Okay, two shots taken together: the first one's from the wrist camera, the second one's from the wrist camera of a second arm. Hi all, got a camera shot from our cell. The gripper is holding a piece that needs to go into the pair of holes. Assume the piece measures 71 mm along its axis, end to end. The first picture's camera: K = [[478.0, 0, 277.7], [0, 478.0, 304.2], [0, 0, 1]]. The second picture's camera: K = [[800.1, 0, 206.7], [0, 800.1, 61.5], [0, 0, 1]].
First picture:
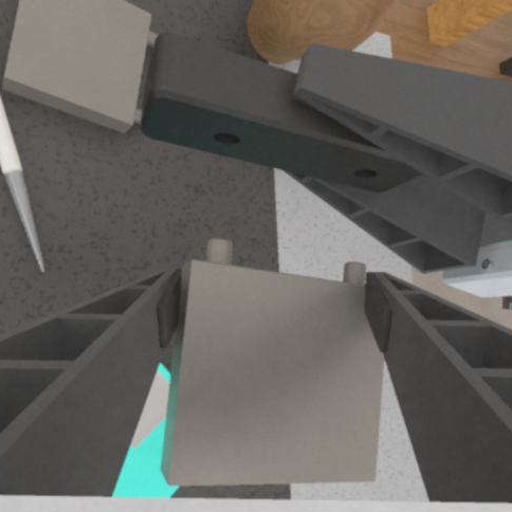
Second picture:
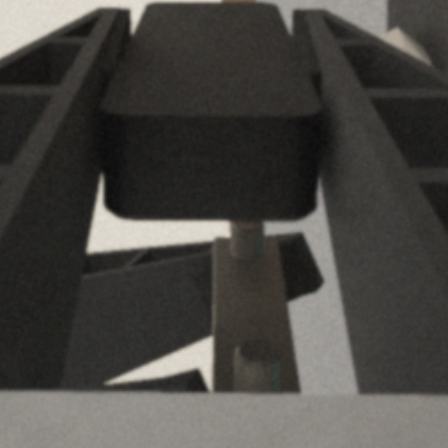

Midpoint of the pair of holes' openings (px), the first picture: (300, 157)
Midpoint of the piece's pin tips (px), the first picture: (291, 252)
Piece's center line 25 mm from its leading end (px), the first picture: (284, 330)
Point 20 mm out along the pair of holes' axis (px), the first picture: (294, 220)
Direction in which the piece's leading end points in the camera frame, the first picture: [0.09, -0.99, 0.08]
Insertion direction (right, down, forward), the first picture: [0.09, -0.99, 0.08]
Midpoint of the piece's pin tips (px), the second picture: (252, 277)
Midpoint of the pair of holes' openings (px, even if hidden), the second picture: (213, 130)
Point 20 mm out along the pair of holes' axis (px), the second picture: (212, 228)
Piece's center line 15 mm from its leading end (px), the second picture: (250, 345)
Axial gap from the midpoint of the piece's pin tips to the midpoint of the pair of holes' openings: 28.5 mm
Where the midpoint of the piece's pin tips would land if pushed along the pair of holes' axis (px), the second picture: (255, 136)
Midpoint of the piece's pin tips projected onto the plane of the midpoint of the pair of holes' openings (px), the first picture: (299, 167)
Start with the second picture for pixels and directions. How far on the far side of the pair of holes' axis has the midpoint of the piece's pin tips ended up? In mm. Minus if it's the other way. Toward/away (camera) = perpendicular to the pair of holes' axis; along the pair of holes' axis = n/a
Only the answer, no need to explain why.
-3.0
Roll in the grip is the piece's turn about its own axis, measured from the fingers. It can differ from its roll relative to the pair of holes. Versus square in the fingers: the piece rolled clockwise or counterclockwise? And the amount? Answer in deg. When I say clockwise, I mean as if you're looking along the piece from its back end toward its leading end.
21° clockwise
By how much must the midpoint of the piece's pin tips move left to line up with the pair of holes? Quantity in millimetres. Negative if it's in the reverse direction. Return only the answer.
7.7
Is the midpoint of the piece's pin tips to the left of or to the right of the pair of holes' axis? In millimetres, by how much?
7.7 mm right
